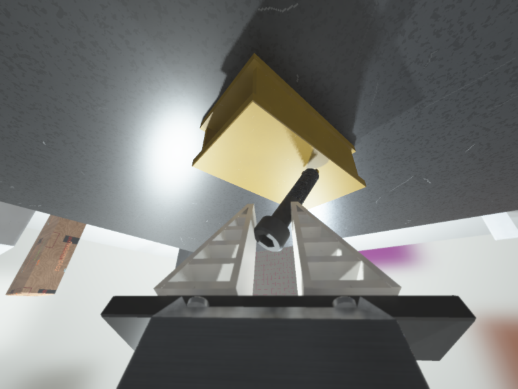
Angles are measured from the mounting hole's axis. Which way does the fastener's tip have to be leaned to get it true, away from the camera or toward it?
Toward

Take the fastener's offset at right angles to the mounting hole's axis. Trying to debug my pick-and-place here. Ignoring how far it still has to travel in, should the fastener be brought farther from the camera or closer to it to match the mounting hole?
Farther

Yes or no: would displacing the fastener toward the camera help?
No

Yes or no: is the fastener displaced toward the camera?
Yes

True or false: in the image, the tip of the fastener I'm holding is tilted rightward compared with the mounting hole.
True

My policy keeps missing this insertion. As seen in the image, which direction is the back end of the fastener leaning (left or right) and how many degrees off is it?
Left, 26 degrees

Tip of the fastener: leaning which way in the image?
Right
